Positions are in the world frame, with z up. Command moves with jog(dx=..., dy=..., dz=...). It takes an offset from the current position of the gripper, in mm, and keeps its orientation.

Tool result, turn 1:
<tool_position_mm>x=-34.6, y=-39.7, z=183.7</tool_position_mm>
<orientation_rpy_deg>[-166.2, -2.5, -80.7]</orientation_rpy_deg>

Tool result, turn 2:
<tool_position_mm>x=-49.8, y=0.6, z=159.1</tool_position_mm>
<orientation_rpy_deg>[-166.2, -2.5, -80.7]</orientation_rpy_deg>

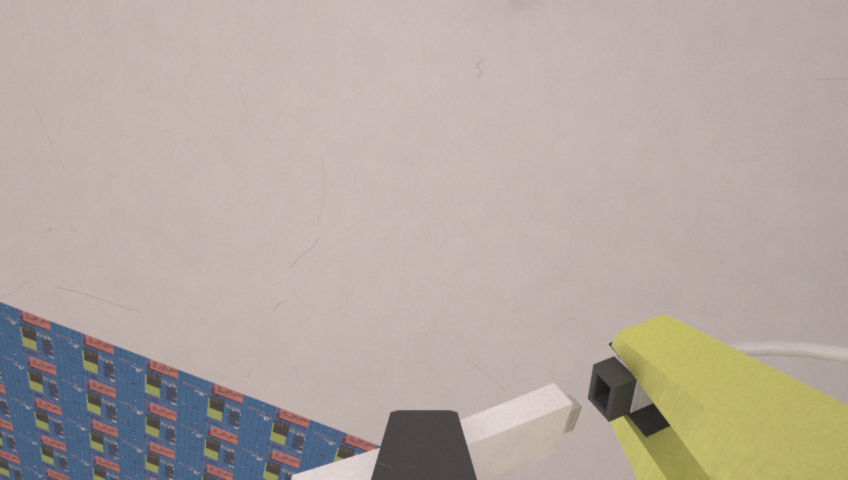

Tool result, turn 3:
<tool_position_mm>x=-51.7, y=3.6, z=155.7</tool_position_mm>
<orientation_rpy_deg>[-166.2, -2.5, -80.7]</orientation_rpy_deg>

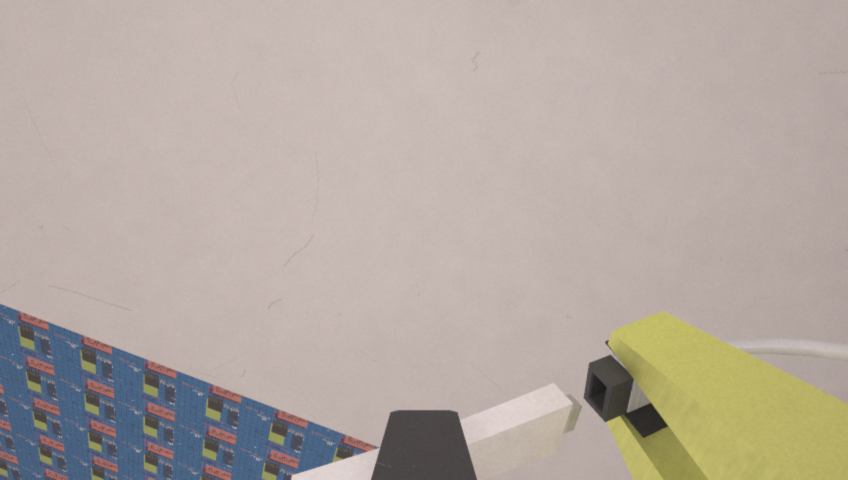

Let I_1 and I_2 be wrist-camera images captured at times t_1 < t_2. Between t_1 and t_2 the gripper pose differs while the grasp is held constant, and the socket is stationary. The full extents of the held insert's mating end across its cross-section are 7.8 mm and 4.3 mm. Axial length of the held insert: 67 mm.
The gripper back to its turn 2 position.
jog(dx=1.9, dy=-3.0, dz=3.4)
